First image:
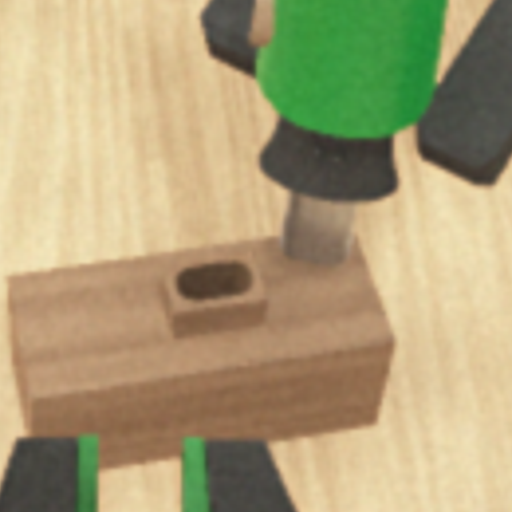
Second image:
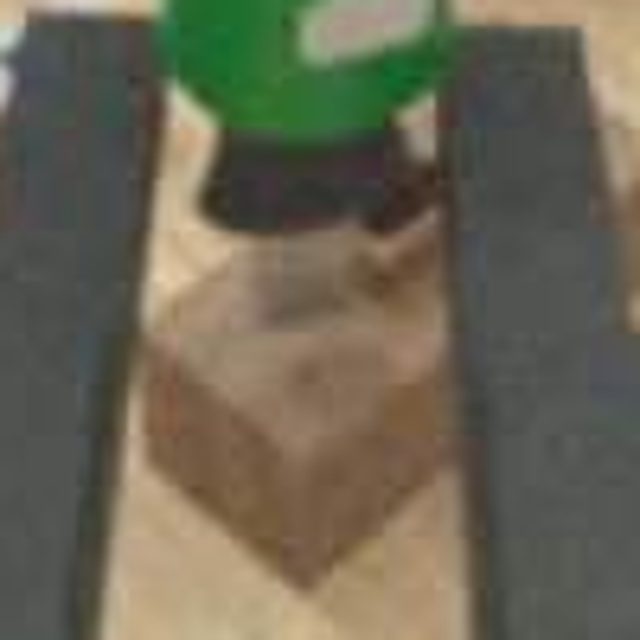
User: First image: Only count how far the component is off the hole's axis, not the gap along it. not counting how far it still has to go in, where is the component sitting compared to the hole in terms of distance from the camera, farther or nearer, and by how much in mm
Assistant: farther, 8.6 mm

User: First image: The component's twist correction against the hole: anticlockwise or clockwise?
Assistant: The twist correction is anticlockwise.

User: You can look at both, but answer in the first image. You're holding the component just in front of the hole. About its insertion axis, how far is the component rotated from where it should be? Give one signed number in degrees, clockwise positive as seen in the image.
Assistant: +24.5°

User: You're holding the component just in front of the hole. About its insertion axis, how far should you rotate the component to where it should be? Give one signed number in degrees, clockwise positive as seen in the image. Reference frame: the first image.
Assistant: -24.5°

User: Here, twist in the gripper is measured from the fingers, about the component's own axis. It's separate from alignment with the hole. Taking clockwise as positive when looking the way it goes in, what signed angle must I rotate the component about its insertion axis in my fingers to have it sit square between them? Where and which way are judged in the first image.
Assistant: 22.1°

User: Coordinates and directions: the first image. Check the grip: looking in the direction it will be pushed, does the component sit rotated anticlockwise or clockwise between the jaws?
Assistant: It sits rotated anticlockwise between the jaws.

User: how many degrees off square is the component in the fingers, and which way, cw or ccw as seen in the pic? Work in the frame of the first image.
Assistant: 22.1° ccw

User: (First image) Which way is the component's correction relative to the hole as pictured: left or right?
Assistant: Left
